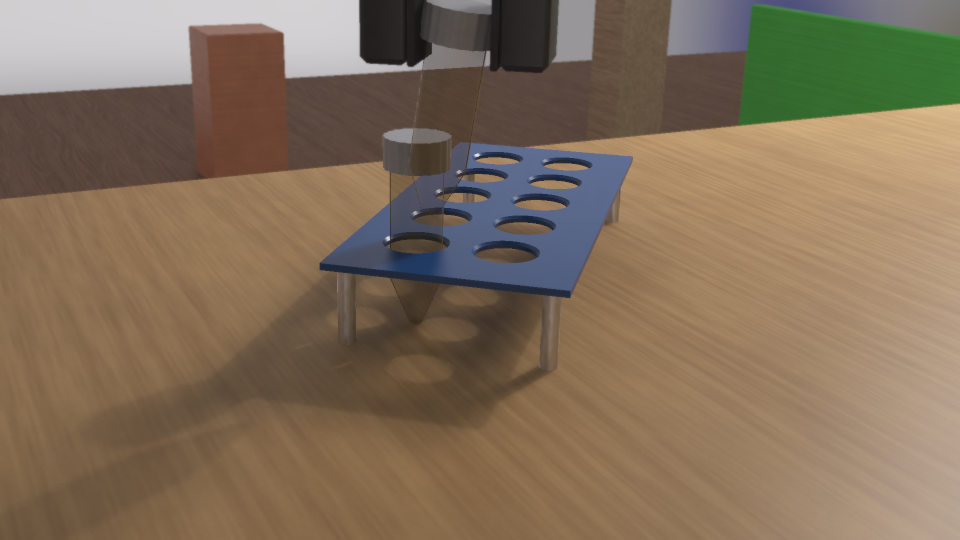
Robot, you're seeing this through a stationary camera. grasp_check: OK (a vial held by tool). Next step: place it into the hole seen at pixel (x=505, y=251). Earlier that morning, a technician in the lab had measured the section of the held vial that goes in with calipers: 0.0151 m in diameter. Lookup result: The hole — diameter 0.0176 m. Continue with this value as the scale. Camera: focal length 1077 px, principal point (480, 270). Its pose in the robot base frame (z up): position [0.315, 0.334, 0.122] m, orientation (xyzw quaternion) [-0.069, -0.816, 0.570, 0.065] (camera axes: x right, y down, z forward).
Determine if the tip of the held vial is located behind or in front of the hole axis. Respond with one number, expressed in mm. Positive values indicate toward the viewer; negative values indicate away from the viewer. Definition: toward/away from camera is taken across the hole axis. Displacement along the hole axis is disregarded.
13.2
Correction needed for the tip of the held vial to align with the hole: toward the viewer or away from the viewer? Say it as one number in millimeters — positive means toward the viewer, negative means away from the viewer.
-13.2
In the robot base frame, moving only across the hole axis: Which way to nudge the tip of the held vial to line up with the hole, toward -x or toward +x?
-x
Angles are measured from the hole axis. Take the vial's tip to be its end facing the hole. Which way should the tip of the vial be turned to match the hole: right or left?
Right
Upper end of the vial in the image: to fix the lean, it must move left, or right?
left
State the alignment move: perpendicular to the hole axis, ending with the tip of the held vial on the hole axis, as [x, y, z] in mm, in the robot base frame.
[-22.9, -9.1, 0.0]
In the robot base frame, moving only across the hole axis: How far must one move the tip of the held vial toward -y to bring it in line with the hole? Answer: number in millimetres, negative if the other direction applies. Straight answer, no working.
9.1
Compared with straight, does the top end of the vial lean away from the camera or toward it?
toward
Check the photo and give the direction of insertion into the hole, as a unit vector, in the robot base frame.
[0.00, 0.00, -1.00]
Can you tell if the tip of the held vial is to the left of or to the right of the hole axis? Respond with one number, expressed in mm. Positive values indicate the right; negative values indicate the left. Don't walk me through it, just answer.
-20.9
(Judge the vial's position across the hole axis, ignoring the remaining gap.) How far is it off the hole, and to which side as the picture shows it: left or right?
20.9 mm to the left
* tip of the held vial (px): (429, 215)
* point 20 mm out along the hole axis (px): (508, 182)
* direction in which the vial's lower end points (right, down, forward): [-0.16, 0.91, 0.39]
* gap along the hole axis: 14.1 mm
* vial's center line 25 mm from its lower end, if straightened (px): (430, 121)
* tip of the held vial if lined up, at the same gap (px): (507, 203)
